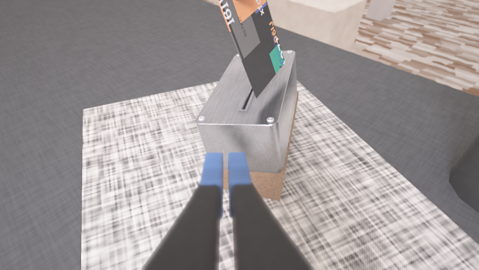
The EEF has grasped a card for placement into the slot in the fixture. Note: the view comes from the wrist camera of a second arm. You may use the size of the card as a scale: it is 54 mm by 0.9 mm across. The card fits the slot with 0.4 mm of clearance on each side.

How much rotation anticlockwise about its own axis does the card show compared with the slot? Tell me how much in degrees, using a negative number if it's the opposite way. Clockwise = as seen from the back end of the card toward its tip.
-16
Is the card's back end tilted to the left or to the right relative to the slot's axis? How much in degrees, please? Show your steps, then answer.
Tip at (271, 79)
50 mm back along its center line: (250, 17)
If it were straight, that would be at (264, 14)
The difference has a component of 14.0 px to the left
At about 1.45 px/mm, that's 14.0 / 1.45 = 9.7 mm
Its back end leans asin(9.7 / 50) = 11° that way, so its tip points to the right
Final answer: Left, 11 degrees
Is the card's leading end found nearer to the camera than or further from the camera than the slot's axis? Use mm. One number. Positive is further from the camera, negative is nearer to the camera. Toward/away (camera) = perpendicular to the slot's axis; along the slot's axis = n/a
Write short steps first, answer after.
Tip at (271, 79), slot at (251, 89)
Gap along the axis ≈ 6.8 mm
Pushed straight in, it lands at (272, 86)
Its miss has a component of 0.1 px nearer to the camera
Scale that way ≈ 0.61 px/mm
Offset = 0.1 / 0.61 = 0.2 mm
Final answer: -0.2
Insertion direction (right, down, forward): [0.18, 0.76, 0.62]
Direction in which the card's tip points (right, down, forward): [0.36, 0.76, 0.54]
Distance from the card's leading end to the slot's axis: 17.5 mm
